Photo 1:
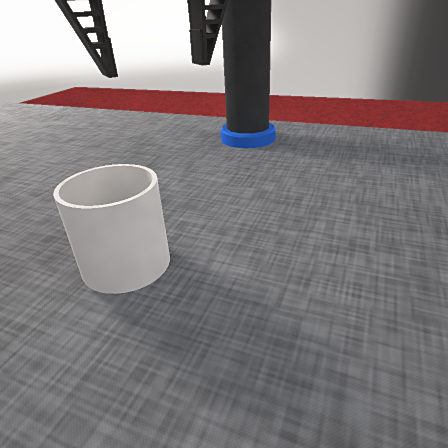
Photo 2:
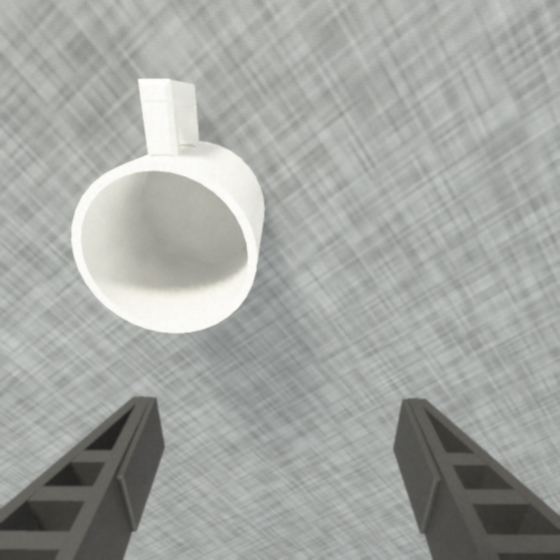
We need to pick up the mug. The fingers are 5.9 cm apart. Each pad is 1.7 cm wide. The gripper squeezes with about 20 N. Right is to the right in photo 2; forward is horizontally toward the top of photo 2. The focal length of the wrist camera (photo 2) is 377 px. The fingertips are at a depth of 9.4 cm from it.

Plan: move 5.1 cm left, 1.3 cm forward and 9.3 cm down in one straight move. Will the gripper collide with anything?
Yes
